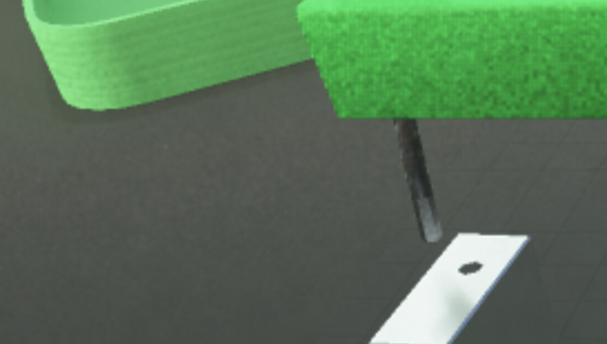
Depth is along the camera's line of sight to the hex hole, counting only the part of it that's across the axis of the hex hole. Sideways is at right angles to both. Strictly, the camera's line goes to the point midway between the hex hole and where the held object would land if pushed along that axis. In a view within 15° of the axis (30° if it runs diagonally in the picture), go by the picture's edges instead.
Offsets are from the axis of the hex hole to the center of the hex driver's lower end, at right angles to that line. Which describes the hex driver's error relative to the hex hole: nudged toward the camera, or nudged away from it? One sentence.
It's nudged away from the camera.

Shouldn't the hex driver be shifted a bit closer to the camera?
Yes

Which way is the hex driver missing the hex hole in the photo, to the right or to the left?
It's missing it to the left.

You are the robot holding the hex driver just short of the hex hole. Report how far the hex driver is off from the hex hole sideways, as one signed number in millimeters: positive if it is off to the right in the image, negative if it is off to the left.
-5 mm

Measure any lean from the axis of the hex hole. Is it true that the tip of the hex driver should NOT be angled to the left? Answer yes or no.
yes

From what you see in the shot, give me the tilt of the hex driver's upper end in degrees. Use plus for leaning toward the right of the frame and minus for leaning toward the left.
4°
